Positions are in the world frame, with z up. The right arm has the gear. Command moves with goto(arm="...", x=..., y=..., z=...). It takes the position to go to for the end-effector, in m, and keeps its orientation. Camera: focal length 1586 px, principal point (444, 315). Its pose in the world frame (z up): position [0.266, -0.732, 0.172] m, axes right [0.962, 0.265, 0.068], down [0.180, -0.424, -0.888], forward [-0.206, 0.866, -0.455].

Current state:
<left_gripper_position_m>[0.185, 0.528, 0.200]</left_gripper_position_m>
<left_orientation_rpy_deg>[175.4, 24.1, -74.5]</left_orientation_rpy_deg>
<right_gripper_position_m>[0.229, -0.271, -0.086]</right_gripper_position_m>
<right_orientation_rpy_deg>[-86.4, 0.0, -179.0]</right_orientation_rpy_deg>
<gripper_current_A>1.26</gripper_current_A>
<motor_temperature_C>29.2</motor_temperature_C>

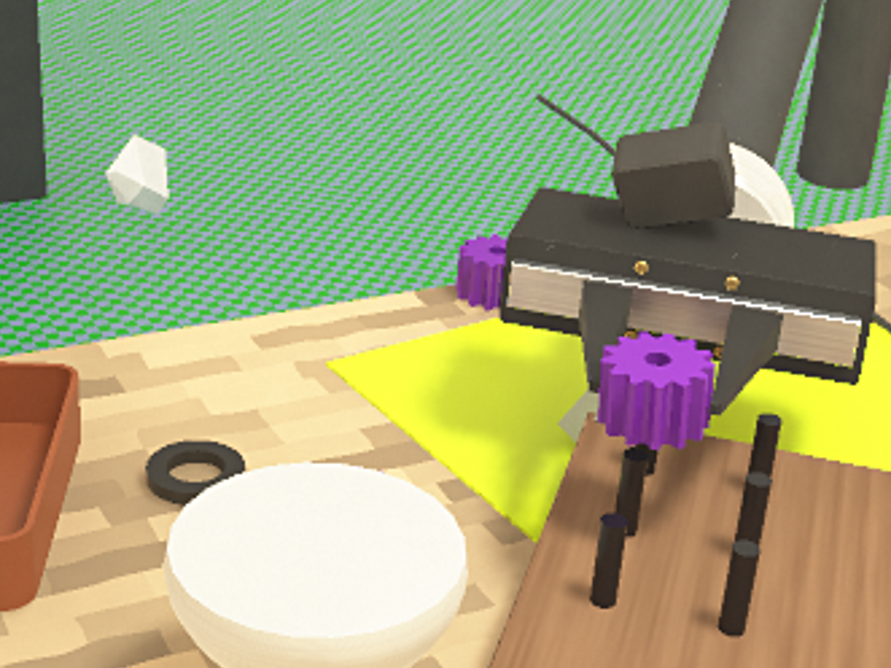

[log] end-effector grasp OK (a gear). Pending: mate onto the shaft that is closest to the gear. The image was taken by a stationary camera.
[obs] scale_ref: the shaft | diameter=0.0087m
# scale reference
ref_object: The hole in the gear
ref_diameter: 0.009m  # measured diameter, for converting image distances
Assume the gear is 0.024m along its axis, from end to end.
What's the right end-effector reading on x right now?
0.229 m
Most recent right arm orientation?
[-86.4, 0.0, -179.0]
